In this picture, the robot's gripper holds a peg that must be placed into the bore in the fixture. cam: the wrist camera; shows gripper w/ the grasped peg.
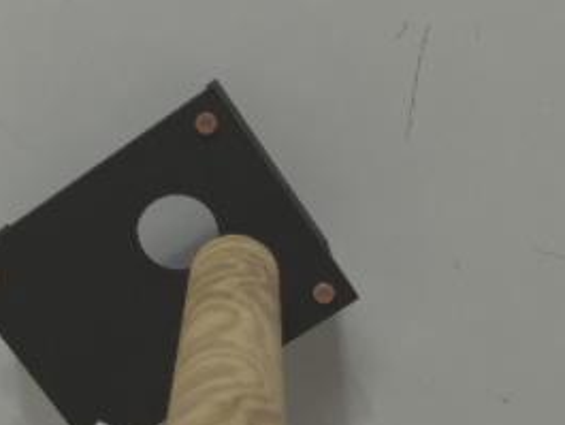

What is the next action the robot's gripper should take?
Swing the peg's back end 2 deg to the near side, pivoting on its leading end. Shift the peg 11.9 mm left and 1.0 mm to the near side. Then push it straight in.
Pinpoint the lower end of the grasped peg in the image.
(234, 277)
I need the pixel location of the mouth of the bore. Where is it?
(177, 235)
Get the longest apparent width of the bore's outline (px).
82 px
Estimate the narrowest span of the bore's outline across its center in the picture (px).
78 px
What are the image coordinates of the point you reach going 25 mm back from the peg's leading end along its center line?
(231, 324)
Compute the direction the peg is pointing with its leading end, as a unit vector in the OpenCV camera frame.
[0.10, -0.35, 0.93]
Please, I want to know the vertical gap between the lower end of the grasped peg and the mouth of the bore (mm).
25.3 mm
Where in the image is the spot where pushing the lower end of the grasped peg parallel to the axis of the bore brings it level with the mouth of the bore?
(233, 242)
